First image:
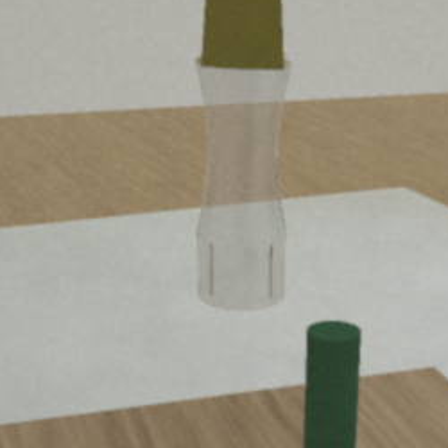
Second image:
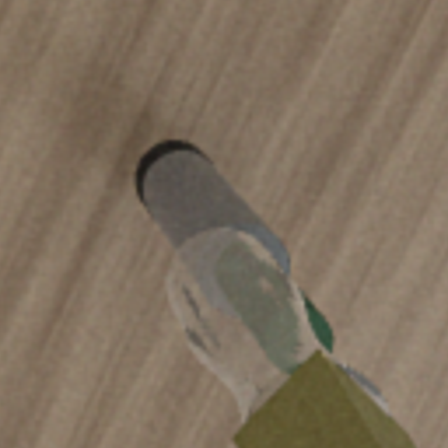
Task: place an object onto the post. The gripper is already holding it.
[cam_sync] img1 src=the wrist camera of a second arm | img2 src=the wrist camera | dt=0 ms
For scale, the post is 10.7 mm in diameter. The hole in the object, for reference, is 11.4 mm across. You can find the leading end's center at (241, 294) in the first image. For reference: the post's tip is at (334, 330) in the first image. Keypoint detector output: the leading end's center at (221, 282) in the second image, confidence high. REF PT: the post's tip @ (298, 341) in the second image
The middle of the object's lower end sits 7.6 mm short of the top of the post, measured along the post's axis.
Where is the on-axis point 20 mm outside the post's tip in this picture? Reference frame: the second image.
(345, 401)
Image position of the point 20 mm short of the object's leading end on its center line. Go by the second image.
(259, 342)
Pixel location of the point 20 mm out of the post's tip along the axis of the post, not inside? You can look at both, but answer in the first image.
(337, 232)
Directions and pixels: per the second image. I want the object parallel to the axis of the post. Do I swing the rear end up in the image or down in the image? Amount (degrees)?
1 degree up
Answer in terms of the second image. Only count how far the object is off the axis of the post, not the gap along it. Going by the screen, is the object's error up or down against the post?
The error is up on the screen.
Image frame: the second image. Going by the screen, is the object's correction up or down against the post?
The correction is down on the screen.
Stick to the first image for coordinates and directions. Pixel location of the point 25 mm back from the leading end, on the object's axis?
(242, 167)
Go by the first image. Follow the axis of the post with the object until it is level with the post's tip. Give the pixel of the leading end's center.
(240, 331)
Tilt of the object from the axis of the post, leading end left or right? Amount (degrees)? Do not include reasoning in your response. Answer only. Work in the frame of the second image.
1 degree right
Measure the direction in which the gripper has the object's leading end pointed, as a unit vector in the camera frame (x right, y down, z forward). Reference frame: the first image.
[-0.05, 0.94, 0.34]
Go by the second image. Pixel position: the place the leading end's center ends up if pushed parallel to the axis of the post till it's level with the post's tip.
(208, 264)
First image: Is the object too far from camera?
No
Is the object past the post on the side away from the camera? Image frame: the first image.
No
